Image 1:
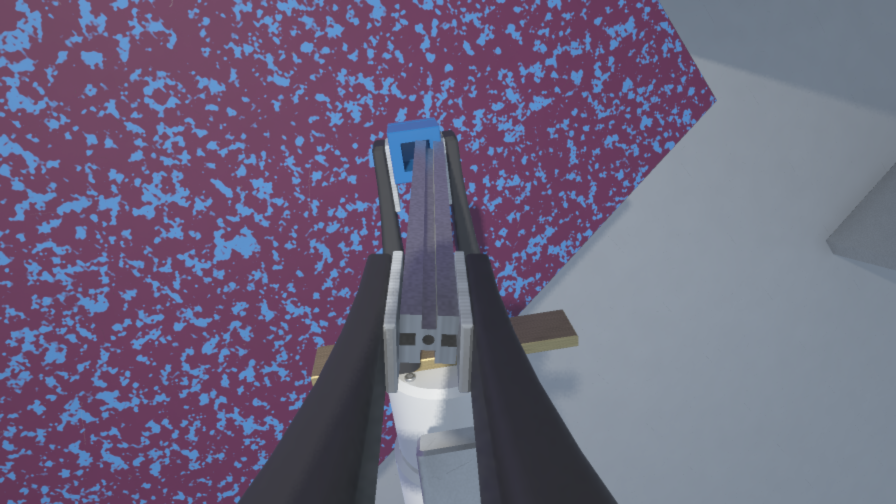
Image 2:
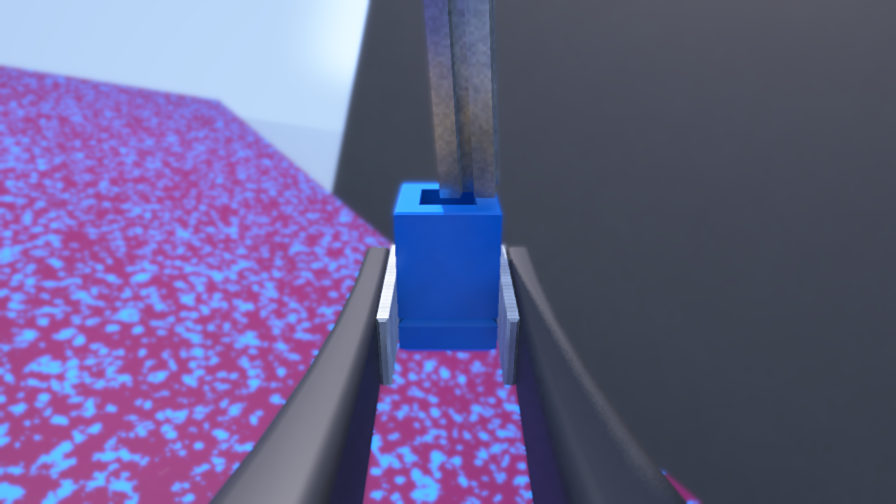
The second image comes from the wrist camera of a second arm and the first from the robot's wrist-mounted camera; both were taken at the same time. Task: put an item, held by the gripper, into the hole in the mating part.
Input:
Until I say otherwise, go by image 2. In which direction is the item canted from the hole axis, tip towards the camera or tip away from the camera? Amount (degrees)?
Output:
5.7° away
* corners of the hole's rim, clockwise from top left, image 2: (421, 188), (474, 188), (477, 205), (418, 205)
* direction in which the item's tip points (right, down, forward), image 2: [0.07, 0.88, 0.48]

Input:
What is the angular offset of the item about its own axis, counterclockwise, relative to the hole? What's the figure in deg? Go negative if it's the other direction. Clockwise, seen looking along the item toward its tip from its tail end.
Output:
-10.3
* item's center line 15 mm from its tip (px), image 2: (466, 107)
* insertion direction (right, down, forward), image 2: [0.00, 0.92, 0.39]
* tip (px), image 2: (470, 187)
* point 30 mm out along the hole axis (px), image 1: (420, 173)
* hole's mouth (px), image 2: (448, 196)
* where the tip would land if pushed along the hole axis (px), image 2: (470, 196)
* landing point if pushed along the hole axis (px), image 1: (428, 153)

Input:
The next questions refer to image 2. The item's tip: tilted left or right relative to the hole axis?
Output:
right
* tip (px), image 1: (428, 154)
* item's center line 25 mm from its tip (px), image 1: (428, 176)
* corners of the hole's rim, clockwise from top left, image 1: (400, 143), (429, 139), (433, 168), (404, 172)
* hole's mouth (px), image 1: (416, 155)
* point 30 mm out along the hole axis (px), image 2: (448, 24)

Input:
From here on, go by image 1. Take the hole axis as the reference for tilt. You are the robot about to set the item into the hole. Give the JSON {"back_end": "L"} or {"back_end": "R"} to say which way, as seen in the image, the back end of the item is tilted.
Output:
{"back_end": "L"}

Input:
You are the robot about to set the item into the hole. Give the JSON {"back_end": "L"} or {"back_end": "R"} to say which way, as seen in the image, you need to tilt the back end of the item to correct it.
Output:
{"back_end": "R"}
